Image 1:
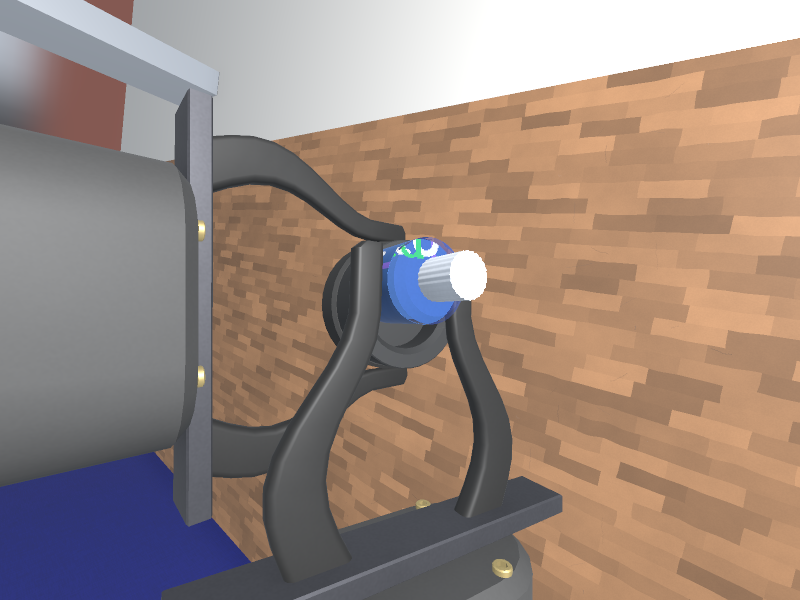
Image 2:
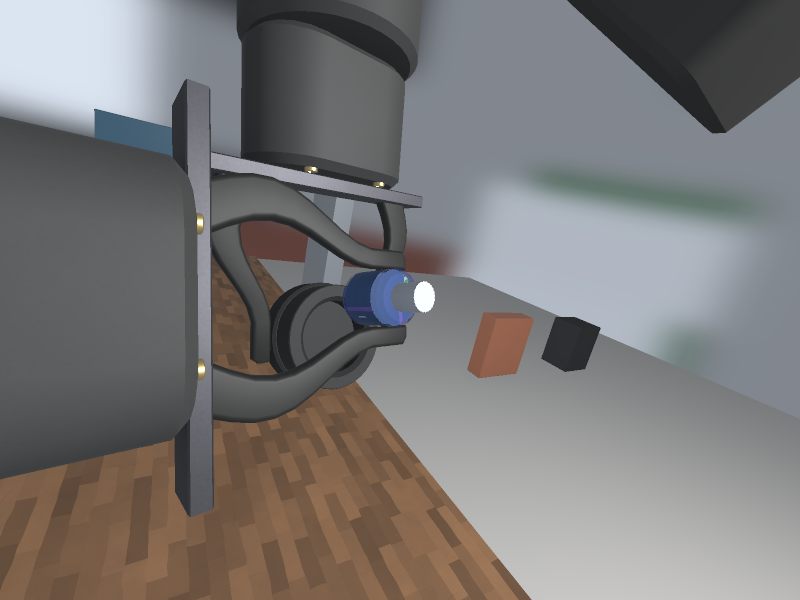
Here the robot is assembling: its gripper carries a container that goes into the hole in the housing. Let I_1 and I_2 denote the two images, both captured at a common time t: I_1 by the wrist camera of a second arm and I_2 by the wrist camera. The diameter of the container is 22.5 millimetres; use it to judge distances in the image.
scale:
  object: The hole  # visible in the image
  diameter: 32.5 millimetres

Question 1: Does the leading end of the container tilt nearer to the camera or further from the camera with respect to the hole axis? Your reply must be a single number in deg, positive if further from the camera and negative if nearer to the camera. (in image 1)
0
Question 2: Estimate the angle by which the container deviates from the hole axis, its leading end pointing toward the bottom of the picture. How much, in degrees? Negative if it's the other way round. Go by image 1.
1
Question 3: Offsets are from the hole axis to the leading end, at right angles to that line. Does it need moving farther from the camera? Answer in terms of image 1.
Yes.
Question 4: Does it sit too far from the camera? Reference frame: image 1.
No.
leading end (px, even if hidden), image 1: (386, 286)
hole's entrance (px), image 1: (409, 303)
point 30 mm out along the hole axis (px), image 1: (466, 302)
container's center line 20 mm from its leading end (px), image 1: (424, 281)
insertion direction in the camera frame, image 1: [-0.53, 0.03, 0.84]
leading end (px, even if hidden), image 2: (361, 298)
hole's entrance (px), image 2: (338, 336)
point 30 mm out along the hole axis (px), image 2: (380, 341)
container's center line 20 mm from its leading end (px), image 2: (392, 297)
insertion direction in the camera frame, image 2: [-0.68, 0.01, 0.73]
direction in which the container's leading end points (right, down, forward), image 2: [-0.69, 0.01, 0.73]
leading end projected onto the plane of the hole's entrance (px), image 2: (346, 298)
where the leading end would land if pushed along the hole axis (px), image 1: (368, 288)
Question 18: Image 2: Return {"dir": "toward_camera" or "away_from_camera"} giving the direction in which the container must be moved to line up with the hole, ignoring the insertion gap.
{"dir": "toward_camera"}
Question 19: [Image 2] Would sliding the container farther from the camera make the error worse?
Yes
